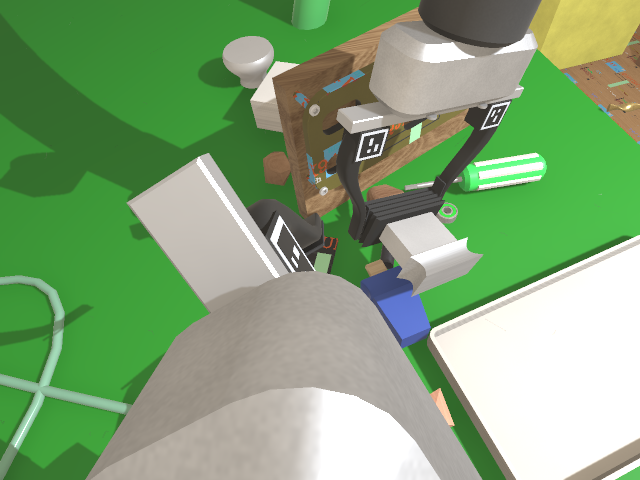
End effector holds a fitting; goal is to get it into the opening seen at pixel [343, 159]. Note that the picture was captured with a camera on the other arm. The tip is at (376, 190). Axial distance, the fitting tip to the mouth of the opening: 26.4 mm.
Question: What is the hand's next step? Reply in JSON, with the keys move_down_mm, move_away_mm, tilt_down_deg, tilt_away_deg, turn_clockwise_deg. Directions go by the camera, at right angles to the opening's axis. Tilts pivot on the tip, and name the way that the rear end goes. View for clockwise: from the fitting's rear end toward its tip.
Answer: {"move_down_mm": -0.7, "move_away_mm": -14.7, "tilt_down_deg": -6, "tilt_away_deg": 1, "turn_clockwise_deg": -21}
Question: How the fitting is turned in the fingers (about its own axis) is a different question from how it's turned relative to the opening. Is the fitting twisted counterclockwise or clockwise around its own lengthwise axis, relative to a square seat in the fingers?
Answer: clockwise
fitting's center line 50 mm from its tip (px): (423, 245)
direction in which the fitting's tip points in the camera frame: [-0.49, -0.72, 0.49]
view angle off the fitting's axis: 60°
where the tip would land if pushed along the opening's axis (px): (352, 168)
